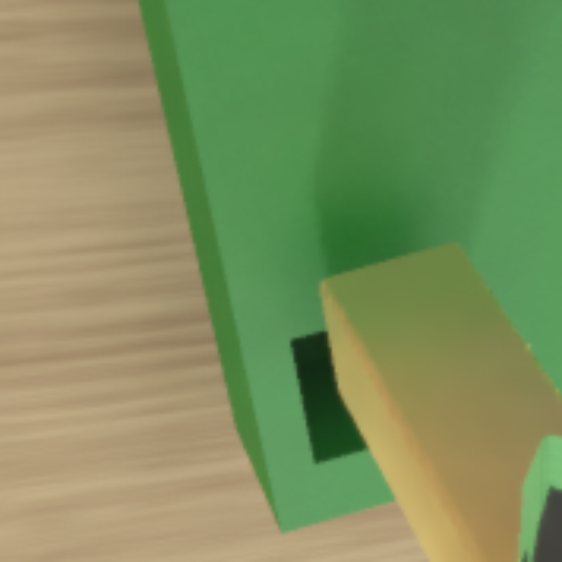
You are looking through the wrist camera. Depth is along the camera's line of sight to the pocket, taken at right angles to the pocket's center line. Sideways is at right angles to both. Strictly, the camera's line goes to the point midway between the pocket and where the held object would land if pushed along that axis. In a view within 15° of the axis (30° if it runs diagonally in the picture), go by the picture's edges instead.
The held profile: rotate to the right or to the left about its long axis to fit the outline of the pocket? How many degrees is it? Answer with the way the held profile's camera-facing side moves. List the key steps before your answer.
Across its tip, its midline runs from (329, 341) to (467, 300)
Matched to the pocket, that would run from (329, 340) to (468, 301)
So it's rolled about 1° to the left
=> 1 degree right
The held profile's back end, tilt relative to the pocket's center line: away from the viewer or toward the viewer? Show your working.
Tip at (399, 320)
30 mm back along its center line: (503, 494)
If it were straight, that would be at (496, 483)
The difference has a component of 13.1 px away from the viewer
At about 8.36 px/mm, that's 13.1 / 8.36 = 1.6 mm
Its back end leans asin(1.6 / 30) = 3° that way, so its tip points toward the viewer
=> Away
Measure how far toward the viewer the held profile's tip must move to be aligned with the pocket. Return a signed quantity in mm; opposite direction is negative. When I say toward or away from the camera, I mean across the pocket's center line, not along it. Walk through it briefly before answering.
Tip at (399, 320), pocket at (375, 383)
Gap along the axis ≈ 7.3 mm
Pushed straight in, it lands at (378, 286)
Its miss has a component of 82.8 px toward the viewer
Scale that way ≈ 7.77 px/mm
Offset = 82.8 / 7.77 = 10.7 mm
=> -10.7
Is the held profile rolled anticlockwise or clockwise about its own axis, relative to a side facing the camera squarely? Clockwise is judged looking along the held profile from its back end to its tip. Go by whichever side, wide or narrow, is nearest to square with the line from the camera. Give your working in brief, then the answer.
Across its tip, its midline runs from (329, 341) to (467, 300)
Square to the camera, that would run from (336, 358) to (462, 283)
So it's rolled about 18° clockwise
=> Clockwise
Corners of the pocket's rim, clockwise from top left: (289, 339), (438, 300), (455, 424), (314, 464)
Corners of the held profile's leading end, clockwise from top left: (317, 280), (460, 239), (475, 358), (340, 399)
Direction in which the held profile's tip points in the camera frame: [-0.38, -0.61, 0.70]
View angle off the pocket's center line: 36 degrees
